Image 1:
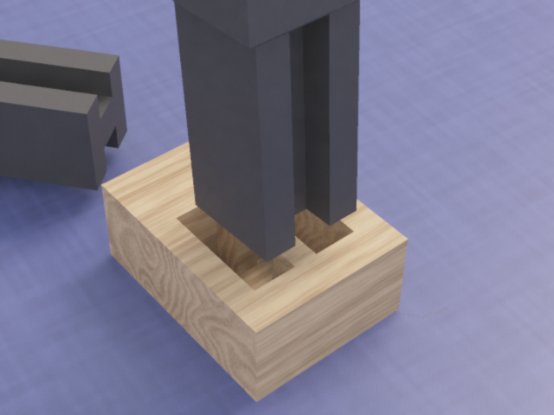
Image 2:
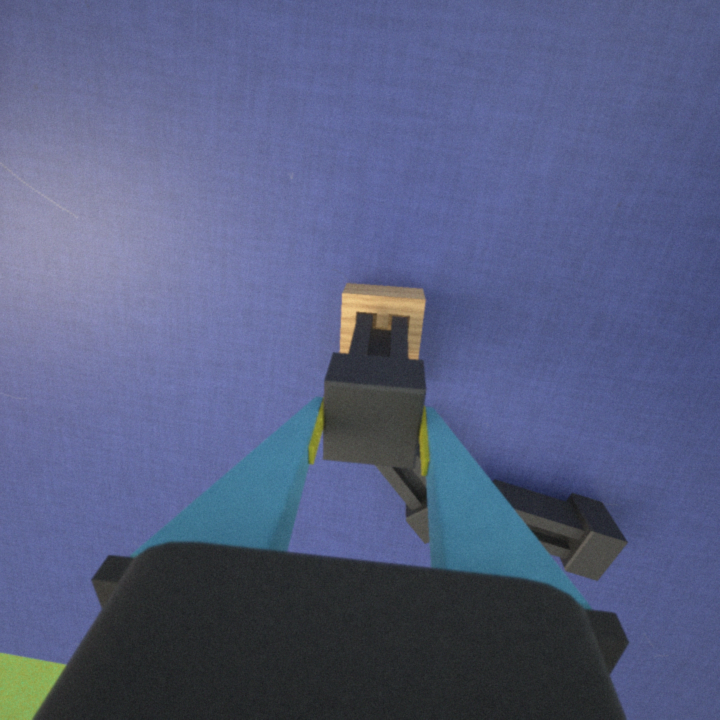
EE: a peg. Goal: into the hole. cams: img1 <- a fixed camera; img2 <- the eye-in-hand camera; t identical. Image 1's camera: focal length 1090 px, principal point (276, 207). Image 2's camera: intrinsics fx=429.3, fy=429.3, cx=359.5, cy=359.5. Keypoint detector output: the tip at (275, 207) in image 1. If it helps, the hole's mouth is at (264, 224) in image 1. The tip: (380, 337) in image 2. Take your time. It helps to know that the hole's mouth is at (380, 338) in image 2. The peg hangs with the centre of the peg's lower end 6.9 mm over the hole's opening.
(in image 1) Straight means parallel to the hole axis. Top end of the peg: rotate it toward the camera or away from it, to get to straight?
Toward
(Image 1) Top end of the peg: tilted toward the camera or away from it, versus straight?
Away
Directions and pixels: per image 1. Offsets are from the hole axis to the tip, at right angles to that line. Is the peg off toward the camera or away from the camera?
toward the camera
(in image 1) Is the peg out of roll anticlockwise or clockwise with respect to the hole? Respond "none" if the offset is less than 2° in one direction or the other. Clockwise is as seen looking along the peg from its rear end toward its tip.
none
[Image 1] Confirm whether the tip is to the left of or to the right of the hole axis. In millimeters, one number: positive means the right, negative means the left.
2.1
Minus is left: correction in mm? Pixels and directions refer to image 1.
-2.1 mm
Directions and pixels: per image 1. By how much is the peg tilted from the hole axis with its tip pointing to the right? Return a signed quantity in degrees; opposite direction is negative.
2
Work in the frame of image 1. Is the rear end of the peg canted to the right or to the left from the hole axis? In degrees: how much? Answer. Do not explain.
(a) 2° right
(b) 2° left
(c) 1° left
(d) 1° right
b
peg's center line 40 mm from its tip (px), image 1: (267, 25)
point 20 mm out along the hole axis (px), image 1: (264, 147)
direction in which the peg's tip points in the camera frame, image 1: [0.03, 0.77, 0.64]
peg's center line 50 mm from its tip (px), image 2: (374, 396)
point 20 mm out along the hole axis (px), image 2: (379, 355)
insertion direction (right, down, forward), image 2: [0.07, -0.39, 0.92]
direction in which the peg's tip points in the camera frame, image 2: [0.09, -0.46, 0.88]
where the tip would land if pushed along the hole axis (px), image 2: (381, 332)
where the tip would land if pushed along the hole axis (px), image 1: (275, 233)
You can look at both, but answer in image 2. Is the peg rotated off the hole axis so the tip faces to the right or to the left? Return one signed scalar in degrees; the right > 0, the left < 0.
1
